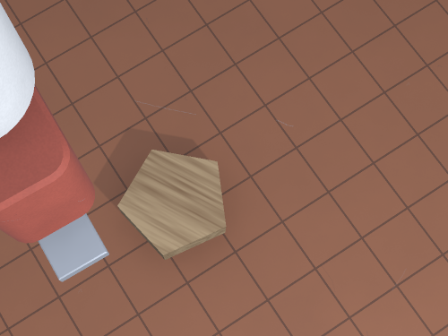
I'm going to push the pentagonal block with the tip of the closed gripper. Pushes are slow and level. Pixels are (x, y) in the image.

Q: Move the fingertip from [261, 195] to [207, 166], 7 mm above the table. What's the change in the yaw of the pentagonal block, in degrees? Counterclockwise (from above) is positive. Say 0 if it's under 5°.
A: 20
